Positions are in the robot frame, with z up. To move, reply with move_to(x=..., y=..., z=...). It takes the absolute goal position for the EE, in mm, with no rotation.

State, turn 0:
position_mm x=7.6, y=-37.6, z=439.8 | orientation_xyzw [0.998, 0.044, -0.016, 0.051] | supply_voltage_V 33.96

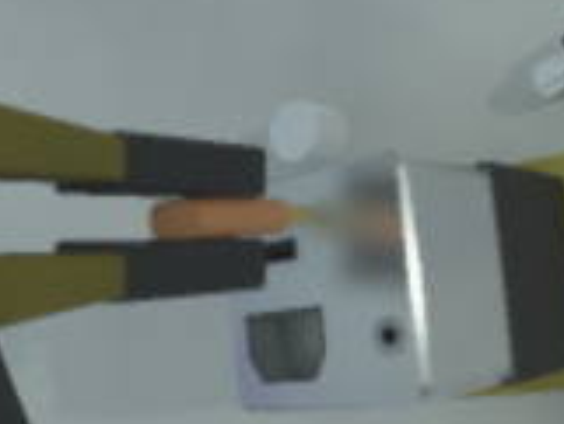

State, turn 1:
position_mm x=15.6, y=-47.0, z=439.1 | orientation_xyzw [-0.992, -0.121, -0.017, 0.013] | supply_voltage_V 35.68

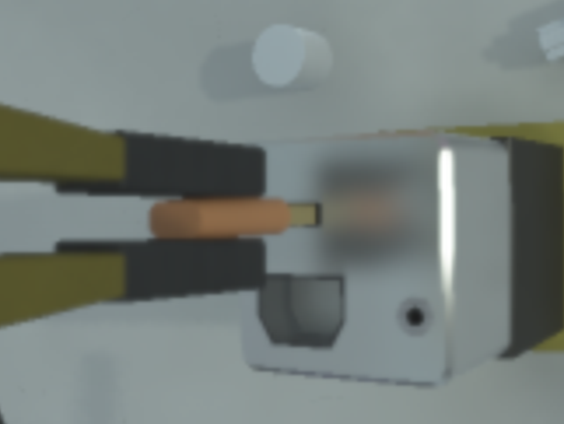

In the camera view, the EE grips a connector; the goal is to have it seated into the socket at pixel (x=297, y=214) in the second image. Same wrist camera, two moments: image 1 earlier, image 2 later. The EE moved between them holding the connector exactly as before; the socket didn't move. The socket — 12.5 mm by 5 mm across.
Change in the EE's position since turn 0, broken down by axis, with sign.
x=8.0, y=-9.4, z=-0.7
